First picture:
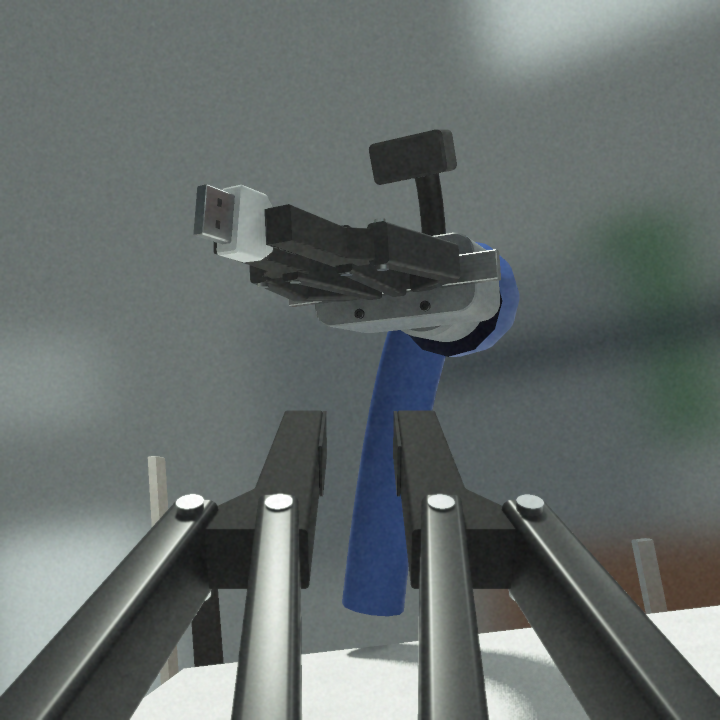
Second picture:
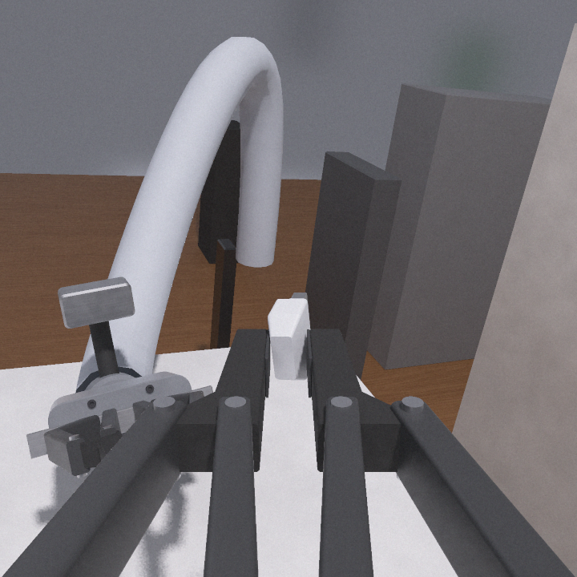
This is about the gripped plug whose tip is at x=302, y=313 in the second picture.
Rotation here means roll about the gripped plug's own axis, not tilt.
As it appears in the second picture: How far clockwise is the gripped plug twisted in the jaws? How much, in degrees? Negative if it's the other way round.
-6.1

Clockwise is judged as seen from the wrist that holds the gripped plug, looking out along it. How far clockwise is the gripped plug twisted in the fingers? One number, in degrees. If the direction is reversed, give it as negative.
-6.1
